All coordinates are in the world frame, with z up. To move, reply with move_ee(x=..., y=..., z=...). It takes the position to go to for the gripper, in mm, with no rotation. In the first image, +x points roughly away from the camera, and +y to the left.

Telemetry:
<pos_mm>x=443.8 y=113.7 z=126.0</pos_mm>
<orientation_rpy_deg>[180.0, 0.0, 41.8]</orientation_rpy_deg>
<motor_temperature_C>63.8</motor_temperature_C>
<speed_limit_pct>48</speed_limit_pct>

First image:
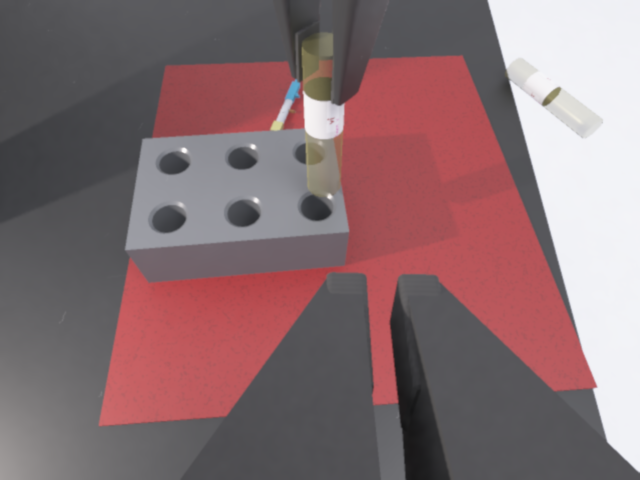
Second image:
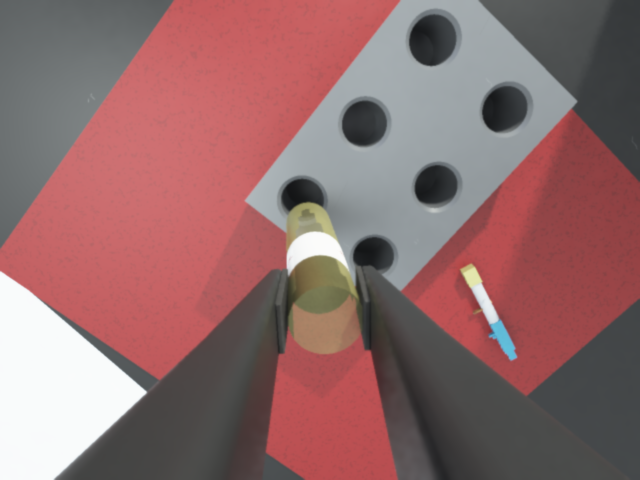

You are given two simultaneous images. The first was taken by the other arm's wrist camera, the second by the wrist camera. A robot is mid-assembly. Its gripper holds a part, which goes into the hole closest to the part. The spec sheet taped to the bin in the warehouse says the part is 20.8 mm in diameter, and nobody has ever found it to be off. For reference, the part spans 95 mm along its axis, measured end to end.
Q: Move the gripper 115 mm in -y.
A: move_ee(x=443.8, y=-1.3, z=126.0)
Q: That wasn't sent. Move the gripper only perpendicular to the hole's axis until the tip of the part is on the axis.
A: move_ee(x=435.8, y=118.7, z=126.0)
